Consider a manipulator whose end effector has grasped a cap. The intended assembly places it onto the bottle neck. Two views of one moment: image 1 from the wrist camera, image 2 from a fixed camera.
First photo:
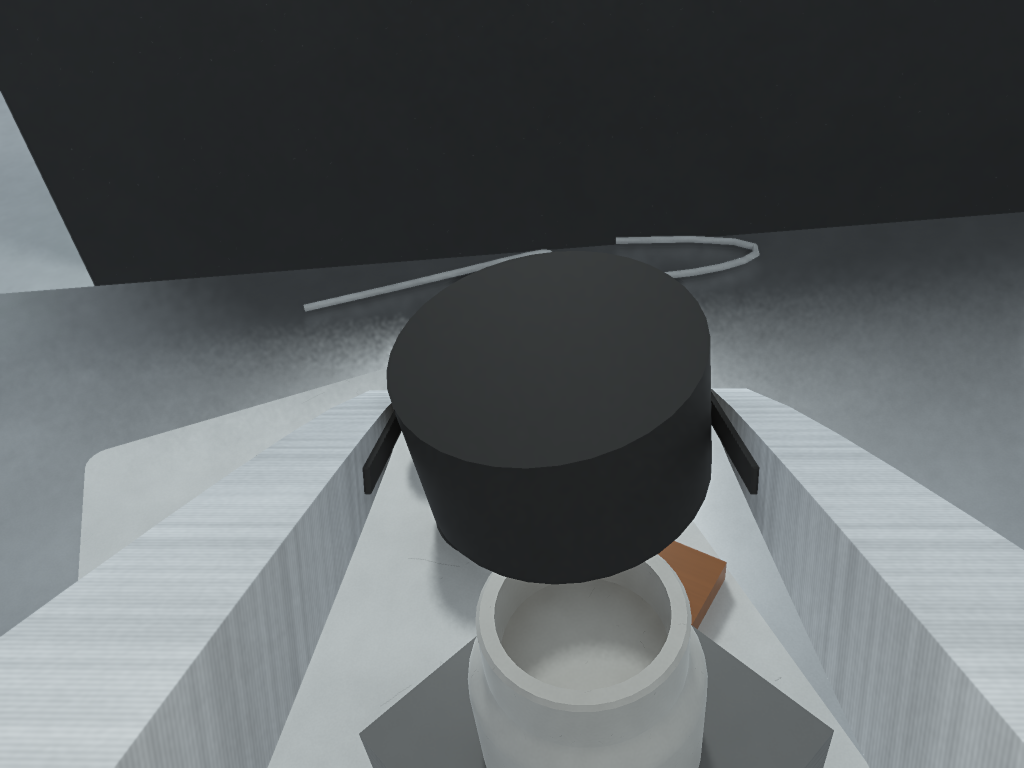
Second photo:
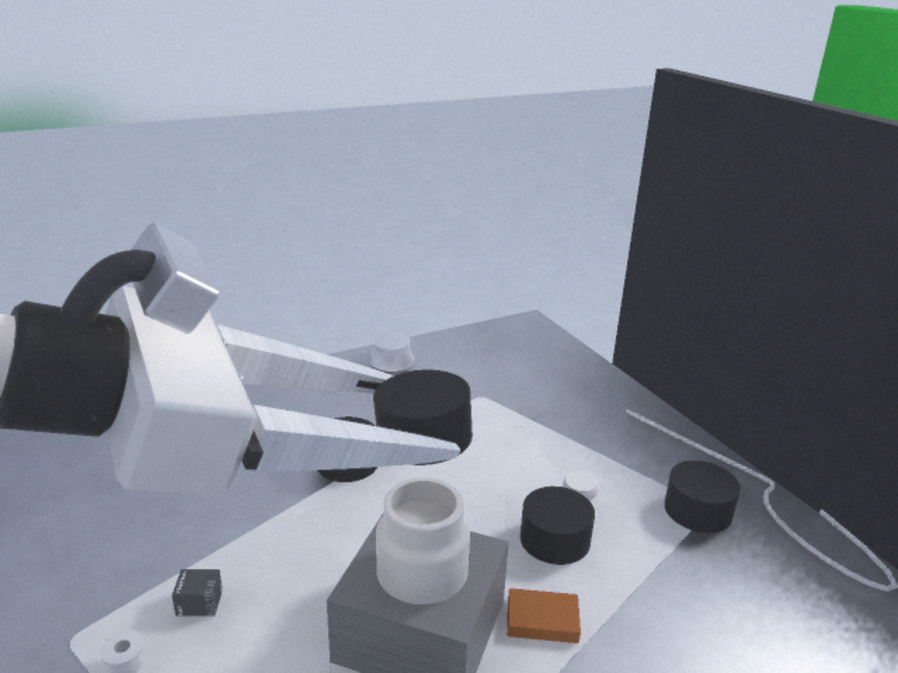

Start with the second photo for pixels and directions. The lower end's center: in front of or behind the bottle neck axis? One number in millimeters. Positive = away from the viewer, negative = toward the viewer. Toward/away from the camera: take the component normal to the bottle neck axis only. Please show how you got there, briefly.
The second photo: lower end at (425, 438), bottle neck at (423, 501)
The first photo: lower end at (566, 463), bottle neck at (581, 609)
Let g be the gap along the axis, d the offset away from the second photo's camera, and s the offset to the right in the second photo
s ≈ 0.1 mm
In the second photo it looks 37.1 mm out along the axis: 0.77 g + 0.64 d = 37.1
In the first photo it looks -1.1 mm across the axis (right is positive): -0.89 d + 0.45 s = -1.1
Solving: g = 47.1 mm, d = 1.3 mm
Answer: 1.3
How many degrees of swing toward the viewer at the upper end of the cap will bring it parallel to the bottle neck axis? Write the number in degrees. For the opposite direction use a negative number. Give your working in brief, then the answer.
Lower end at (425, 438)
30 mm back along its center line: (421, 394)
If it were straight, that would be at (426, 395)
The difference has a component of 1.1 px away from the viewer
At about 0.92 px/mm, that's 1.1 / 0.92 = 1.2 mm
Its upper end leans asin(1.2 / 30) = 2° that way, so its lower end points toward the viewer
Answer: 2
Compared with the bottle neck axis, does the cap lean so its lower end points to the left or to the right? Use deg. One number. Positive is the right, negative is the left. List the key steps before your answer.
Lower end at (425, 438)
30 mm back along its center line: (421, 394)
If it were straight, that would be at (426, 395)
The difference has a component of 4.5 px to the left
At about 1.73 px/mm, that's 4.5 / 1.73 = 2.6 mm
Its upper end leans asin(2.6 / 30) = 5° that way, so its lower end points to the right
Answer: 5
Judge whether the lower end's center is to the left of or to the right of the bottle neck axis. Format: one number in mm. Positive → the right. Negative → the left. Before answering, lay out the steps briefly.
Lower end at (425, 438), bottle neck at (423, 501)
Gap along the axis ≈ 47.4 mm
Pushed straight on, it lands at (424, 500)
Its miss has a component of 0.2 px to the right
Scale that way ≈ 1.61 px/mm
Offset = 0.2 / 1.61 = 0.1 mm
Answer: 0.1
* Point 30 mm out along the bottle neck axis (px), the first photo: (575, 523)
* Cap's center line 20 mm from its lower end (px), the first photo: (552, 391)
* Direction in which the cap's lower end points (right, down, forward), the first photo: [0.17, 0.72, 0.67]
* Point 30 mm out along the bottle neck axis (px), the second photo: (424, 462)
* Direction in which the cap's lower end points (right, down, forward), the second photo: [0.06, 0.90, 0.43]
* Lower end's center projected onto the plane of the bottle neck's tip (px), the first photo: (577, 607)
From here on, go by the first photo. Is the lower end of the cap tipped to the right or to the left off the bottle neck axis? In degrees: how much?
4 degrees right
